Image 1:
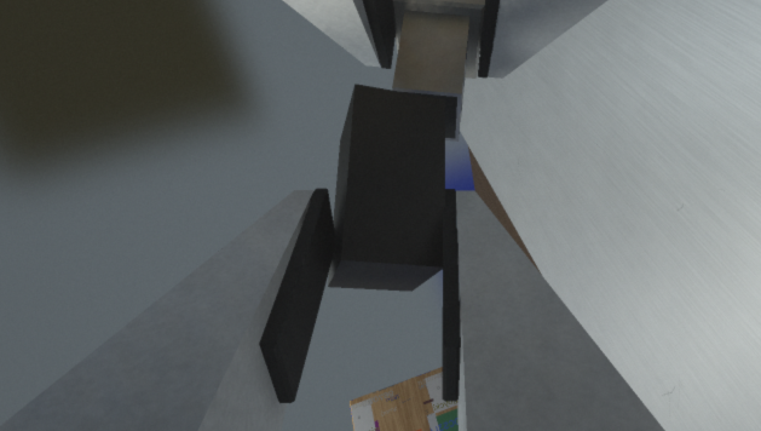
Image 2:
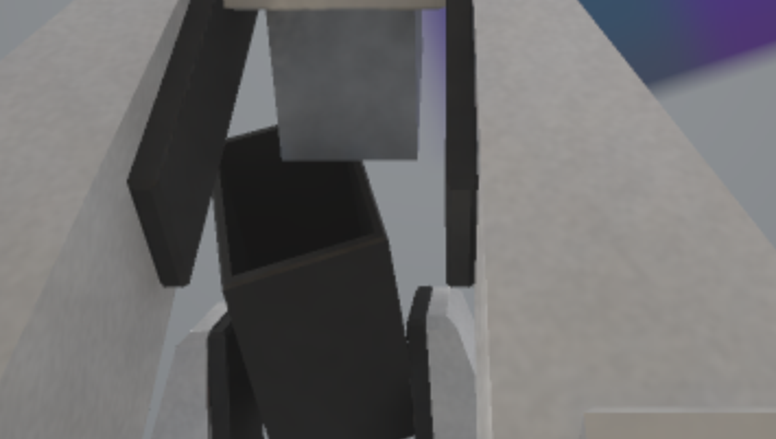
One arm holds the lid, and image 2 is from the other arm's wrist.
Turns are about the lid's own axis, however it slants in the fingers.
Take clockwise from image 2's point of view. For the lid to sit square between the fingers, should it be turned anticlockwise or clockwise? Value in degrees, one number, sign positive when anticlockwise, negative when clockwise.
-17
